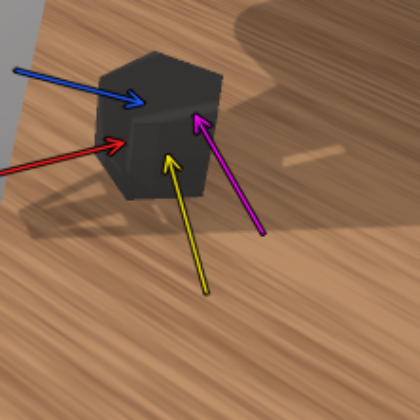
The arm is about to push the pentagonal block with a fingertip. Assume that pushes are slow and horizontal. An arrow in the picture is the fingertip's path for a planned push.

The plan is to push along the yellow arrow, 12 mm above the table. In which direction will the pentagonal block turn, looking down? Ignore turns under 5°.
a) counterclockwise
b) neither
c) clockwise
b
